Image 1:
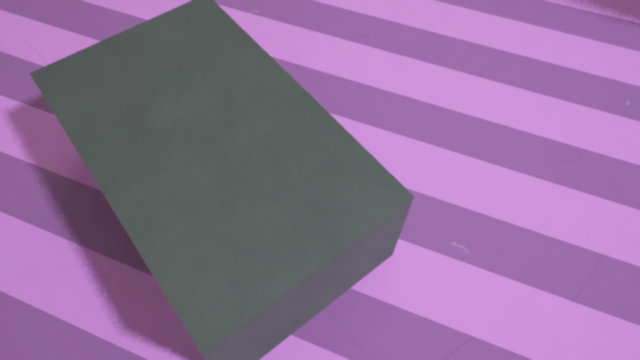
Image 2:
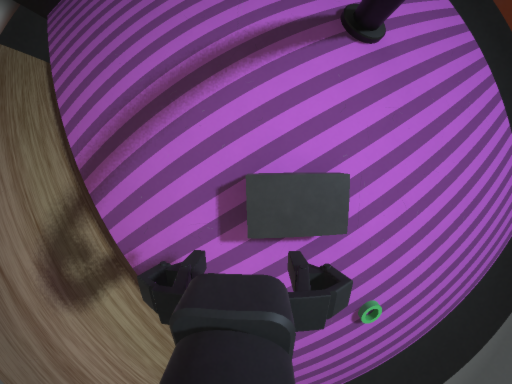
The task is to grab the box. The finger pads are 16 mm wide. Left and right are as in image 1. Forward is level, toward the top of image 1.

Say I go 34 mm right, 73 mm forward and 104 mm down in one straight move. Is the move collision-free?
Yes
